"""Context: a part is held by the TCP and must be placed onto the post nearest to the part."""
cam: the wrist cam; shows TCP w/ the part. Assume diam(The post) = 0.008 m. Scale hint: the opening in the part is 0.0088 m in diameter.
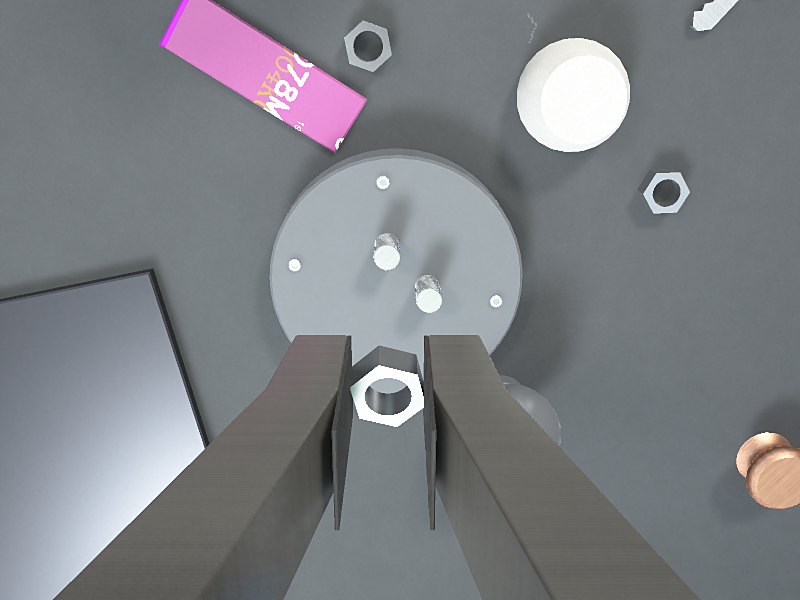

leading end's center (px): [388, 375]
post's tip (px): [387, 257]
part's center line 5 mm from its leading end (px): [388, 391]
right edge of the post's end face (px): [400, 257]
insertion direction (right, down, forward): [-0.02, -0.33, 0.94]
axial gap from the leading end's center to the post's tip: 83.1 mm
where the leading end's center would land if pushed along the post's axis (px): [387, 255]
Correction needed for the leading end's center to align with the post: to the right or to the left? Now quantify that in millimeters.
left, 0.1 mm
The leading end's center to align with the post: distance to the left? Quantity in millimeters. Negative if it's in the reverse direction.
0.1
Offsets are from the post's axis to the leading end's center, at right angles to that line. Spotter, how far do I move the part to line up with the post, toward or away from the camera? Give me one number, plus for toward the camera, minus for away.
-0.8 mm
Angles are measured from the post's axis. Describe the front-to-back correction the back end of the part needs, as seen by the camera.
Leaning toward the camera
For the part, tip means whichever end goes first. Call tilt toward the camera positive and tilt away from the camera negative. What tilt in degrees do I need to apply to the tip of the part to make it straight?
-11°
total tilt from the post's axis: 11°
